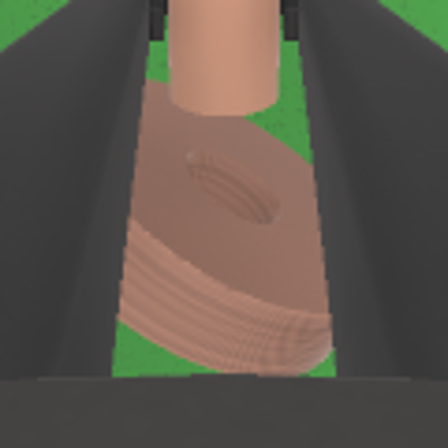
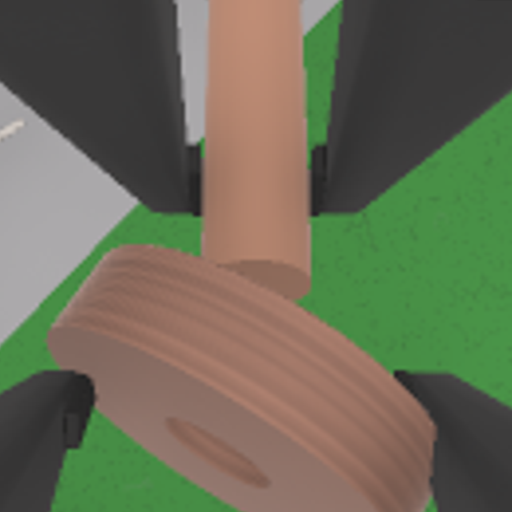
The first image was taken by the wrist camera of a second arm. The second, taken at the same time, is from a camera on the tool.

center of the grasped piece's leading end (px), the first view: (234, 186)
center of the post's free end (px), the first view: (224, 93)
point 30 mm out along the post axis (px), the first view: (224, 273)
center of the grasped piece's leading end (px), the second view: (268, 373)
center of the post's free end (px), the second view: (256, 285)
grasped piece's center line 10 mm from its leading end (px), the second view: (226, 438)
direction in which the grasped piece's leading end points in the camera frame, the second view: [0.52, -0.75, 0.40]
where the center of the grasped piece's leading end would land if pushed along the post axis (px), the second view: (267, 278)
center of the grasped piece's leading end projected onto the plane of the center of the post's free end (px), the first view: (234, 100)
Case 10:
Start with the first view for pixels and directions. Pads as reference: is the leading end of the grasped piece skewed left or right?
right
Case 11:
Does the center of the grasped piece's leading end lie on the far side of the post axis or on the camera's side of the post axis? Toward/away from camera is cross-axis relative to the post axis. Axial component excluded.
camera's side
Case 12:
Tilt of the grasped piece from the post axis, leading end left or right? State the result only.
right
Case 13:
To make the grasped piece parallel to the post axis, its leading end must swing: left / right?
left
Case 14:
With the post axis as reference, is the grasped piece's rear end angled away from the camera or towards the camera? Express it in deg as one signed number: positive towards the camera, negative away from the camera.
0
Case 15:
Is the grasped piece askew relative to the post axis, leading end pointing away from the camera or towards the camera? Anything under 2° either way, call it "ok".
ok
